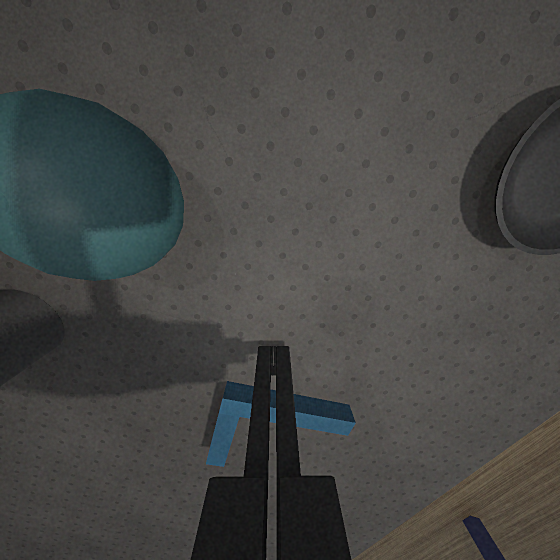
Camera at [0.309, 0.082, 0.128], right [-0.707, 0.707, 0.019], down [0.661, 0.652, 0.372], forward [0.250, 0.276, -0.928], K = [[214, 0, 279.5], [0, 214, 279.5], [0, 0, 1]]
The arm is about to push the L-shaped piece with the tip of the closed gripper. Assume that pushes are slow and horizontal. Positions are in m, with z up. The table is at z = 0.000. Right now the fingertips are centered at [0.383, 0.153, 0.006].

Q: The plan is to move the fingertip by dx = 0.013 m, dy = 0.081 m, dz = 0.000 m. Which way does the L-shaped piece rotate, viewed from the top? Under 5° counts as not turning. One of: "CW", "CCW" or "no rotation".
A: CW

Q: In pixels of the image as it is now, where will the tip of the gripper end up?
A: [332, 415]

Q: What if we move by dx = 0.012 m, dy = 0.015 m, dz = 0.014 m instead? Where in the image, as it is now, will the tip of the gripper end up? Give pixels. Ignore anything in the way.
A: [277, 387]

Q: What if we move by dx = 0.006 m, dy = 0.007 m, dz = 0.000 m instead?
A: [274, 361]
